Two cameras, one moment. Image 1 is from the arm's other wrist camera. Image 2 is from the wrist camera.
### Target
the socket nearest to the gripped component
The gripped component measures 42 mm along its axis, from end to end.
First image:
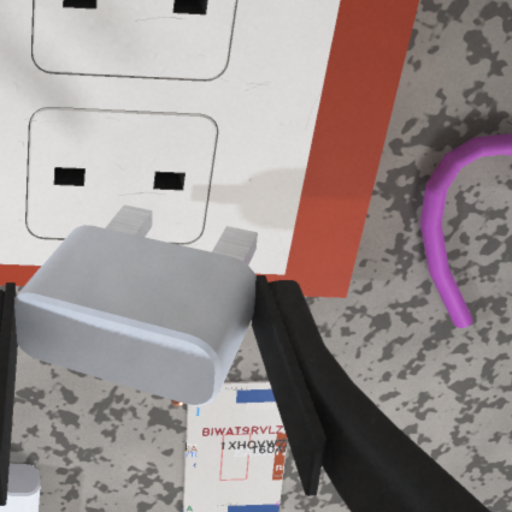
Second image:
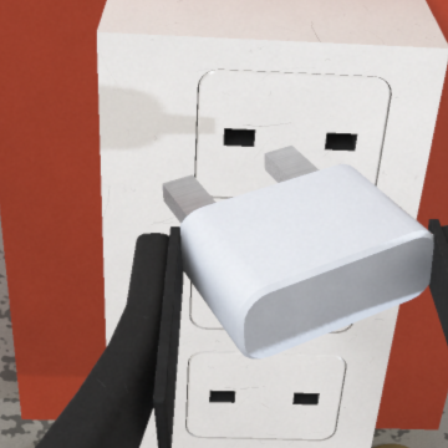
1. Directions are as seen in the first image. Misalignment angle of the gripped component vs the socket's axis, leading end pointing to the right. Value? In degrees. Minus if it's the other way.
26

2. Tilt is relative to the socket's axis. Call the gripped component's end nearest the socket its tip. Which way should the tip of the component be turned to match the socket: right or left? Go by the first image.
Left
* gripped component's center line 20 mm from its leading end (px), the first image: (155, 278)
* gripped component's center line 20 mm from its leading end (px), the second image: (277, 223)
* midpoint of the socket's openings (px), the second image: (290, 139)

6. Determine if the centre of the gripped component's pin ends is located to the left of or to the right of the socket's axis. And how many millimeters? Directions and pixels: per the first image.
right, 12.4 mm

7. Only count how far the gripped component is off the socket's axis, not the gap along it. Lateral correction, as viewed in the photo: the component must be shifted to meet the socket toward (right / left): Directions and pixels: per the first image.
Left

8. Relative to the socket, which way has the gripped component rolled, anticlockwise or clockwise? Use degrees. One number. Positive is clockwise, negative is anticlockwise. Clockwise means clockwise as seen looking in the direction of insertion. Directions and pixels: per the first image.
-5

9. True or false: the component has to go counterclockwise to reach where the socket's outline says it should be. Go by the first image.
False.
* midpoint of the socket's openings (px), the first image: (119, 178)
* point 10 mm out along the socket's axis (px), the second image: (293, 165)
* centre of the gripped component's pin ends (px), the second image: (228, 171)
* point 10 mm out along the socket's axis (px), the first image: (122, 200)
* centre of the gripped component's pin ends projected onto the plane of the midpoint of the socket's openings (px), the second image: (228, 129)
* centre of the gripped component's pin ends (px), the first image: (189, 225)
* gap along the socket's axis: 15.7 mm
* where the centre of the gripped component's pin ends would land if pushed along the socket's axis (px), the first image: (179, 189)

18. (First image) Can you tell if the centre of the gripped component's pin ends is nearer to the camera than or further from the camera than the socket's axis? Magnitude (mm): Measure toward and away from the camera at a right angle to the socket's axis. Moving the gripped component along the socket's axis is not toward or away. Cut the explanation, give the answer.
further, 5.5 mm

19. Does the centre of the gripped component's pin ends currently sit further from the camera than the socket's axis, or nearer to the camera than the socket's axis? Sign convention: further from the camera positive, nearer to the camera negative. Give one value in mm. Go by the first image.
5.5
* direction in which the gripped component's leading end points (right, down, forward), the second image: [-0.46, -0.41, 0.79]

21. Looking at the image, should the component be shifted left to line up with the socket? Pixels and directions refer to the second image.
No

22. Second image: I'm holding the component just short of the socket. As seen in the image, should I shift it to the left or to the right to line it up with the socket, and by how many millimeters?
To the right, 13.1 mm

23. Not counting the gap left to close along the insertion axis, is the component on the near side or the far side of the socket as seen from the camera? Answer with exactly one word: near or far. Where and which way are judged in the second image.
near

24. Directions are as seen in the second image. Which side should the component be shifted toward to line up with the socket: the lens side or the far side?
the far side
